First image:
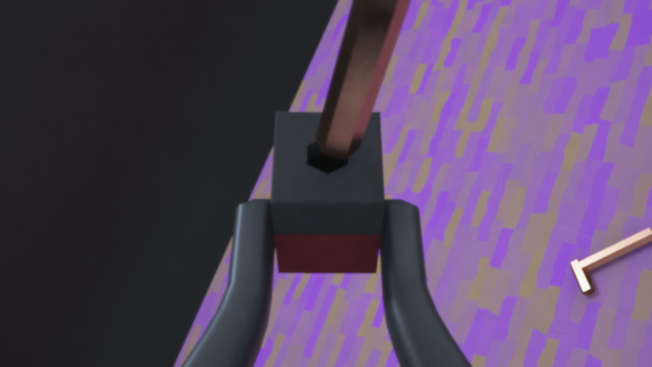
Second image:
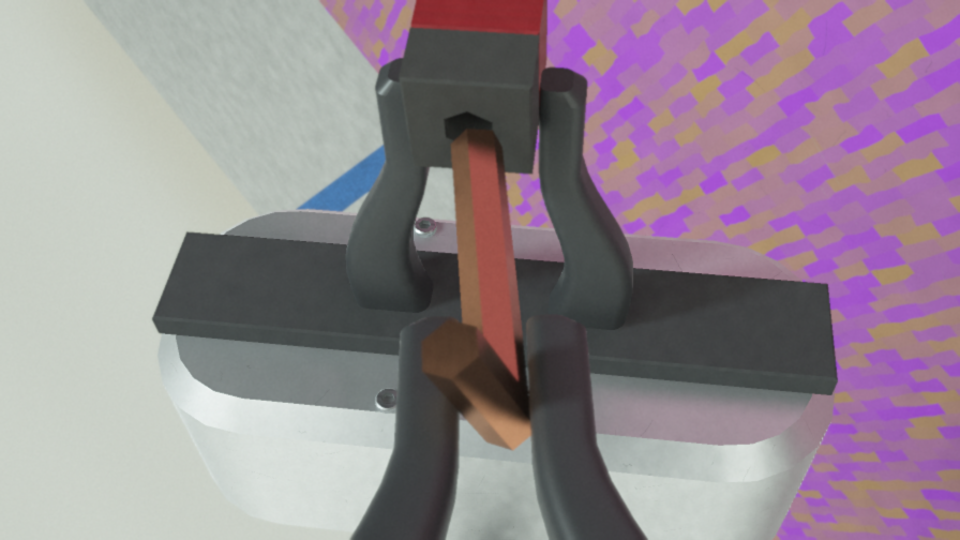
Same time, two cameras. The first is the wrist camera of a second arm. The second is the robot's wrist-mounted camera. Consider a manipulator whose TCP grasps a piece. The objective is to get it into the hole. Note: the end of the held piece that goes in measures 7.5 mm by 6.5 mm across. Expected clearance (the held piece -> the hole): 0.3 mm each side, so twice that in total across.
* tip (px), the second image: (476, 143)

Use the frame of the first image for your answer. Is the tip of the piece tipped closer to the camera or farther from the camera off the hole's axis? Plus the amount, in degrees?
closer, 3.9°

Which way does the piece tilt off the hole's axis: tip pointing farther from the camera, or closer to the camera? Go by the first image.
closer
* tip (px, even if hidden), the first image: (336, 144)

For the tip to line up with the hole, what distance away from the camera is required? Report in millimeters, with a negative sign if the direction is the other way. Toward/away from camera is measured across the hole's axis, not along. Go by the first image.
-0.2

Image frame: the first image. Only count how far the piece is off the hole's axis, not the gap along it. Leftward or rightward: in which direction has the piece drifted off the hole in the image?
Rightward

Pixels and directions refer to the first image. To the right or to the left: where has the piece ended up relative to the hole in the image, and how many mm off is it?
To the right, 1.5 mm
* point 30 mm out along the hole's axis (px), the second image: (438, 308)

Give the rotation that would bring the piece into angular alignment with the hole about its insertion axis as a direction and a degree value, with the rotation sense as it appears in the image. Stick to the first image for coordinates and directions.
clockwise 19.3 deg

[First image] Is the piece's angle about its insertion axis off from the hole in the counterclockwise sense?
Yes.
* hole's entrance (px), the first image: (327, 154)
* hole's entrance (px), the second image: (468, 130)

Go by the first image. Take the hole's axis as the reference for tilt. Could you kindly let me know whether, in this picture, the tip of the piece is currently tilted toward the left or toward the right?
The tip is tilted toward the left.

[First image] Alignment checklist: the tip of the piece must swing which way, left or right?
right
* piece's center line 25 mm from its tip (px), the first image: (373, 26)
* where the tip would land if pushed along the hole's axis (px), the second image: (478, 129)
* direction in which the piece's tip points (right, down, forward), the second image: [-0.07, -0.80, 0.60]
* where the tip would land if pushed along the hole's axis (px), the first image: (336, 153)
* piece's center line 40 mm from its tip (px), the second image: (497, 387)
